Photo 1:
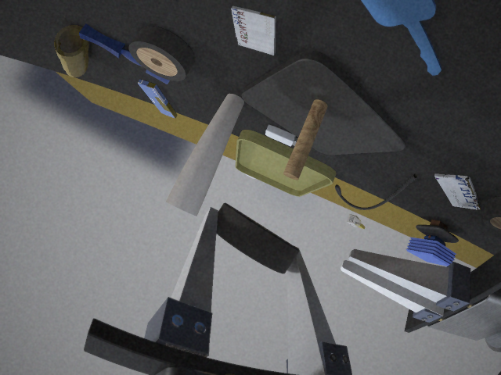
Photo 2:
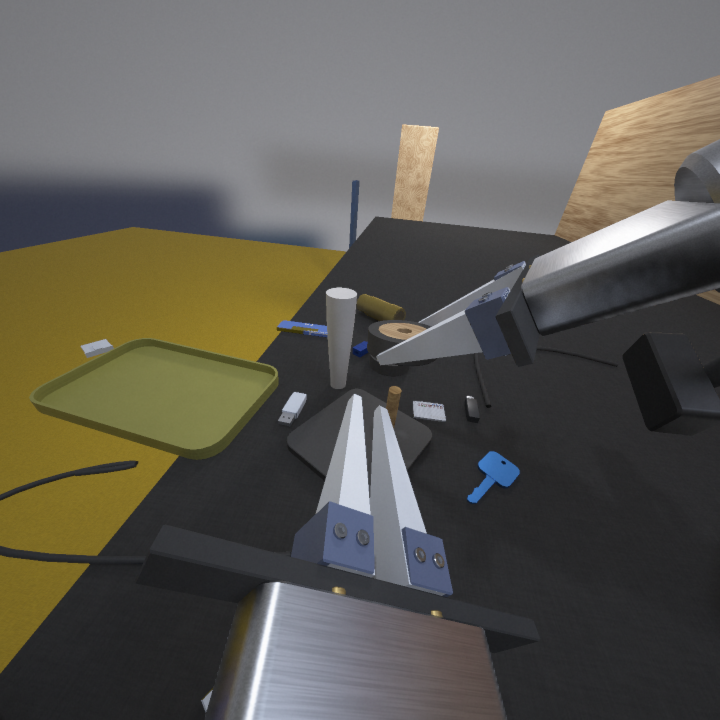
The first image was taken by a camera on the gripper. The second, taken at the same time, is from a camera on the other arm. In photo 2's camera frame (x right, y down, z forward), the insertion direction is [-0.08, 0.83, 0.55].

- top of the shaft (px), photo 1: [290, 176]
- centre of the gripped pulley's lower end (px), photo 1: [262, 226]
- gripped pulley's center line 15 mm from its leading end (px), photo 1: [248, 247]
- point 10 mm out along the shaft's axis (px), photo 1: [284, 191]
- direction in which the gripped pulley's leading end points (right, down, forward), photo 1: [0.54, -0.84, 0.08]
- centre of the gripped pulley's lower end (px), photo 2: [402, 351]
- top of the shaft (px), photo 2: [395, 390]
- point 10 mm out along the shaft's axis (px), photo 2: [397, 379]
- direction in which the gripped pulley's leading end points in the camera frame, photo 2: [-0.06, 0.91, 0.41]
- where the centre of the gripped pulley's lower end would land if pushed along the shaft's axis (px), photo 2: [395, 387]
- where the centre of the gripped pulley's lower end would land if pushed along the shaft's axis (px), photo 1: [285, 173]

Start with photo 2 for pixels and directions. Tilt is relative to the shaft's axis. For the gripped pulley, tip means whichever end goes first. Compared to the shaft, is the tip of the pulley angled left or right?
Right.

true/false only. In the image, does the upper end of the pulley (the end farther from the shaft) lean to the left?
true

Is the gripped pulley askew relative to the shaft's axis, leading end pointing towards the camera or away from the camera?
towards

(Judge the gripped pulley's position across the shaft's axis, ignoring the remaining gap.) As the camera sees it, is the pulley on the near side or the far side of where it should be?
the far side

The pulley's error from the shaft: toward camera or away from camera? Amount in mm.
Away from camera, 3.7 mm.
